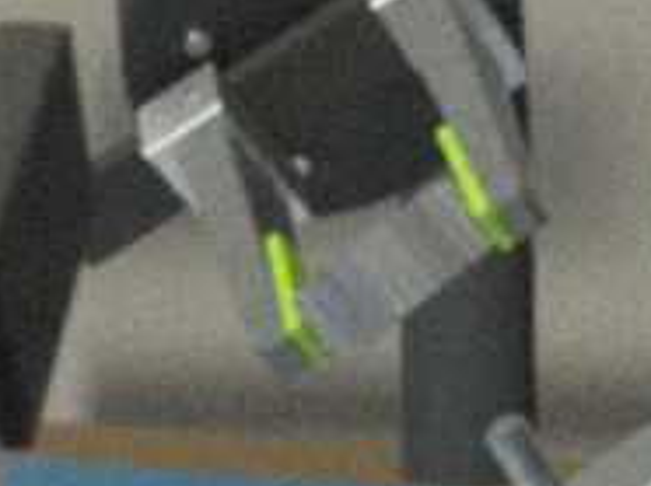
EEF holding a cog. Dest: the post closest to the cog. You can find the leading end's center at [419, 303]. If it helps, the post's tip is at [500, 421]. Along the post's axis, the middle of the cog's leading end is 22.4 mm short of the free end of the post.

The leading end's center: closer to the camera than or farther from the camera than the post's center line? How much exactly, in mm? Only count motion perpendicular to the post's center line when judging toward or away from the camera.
Unclear from this view: probably between 8 mm closer and 3 mm farther. I'd look again from closer, or from another side.
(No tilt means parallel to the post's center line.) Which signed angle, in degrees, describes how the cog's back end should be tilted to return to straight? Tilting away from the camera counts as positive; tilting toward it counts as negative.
-7°
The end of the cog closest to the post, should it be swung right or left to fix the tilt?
It should be swung left.
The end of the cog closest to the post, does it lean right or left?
It leans right.
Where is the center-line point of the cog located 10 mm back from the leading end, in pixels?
[379, 252]
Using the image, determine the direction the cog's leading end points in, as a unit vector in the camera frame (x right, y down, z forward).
[0.62, 0.78, -0.10]
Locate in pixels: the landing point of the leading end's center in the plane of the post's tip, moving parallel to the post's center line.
[497, 426]
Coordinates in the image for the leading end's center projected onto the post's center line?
[423, 300]
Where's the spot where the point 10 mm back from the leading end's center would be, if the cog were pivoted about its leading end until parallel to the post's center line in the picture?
[384, 248]
